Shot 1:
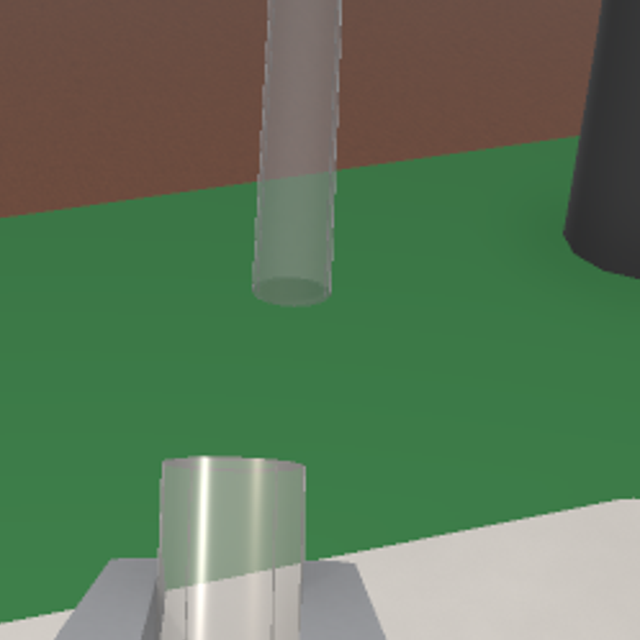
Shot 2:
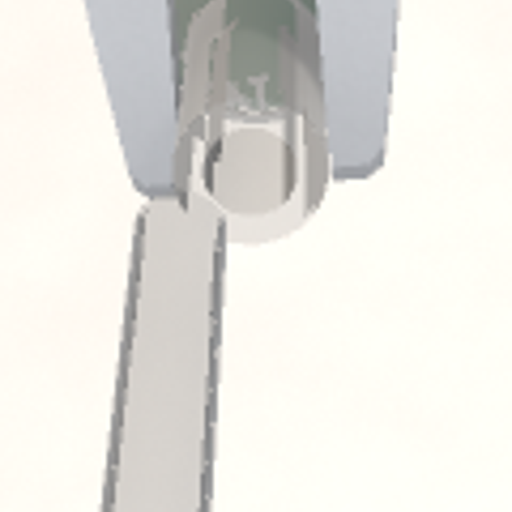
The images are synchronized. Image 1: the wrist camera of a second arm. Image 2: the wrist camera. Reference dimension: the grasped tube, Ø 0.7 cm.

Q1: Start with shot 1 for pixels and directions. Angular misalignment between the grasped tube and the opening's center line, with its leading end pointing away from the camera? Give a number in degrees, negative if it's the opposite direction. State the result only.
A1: -9
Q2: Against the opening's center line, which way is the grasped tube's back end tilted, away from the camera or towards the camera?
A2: away
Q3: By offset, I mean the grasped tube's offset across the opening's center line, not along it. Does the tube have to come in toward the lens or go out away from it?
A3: out
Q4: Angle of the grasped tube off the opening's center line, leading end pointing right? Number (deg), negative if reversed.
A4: -2
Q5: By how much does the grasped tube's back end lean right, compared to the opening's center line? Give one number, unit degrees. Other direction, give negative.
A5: 2
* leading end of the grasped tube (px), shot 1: [291, 292]
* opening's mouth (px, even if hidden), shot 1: [233, 464]
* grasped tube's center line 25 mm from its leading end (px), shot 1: [303, 46]
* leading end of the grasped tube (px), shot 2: [180, 231]
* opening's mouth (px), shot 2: [250, 172]
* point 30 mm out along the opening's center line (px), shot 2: [243, 329]
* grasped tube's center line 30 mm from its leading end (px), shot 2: [159, 473]
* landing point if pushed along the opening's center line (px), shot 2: [188, 158]
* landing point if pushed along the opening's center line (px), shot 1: [287, 463]
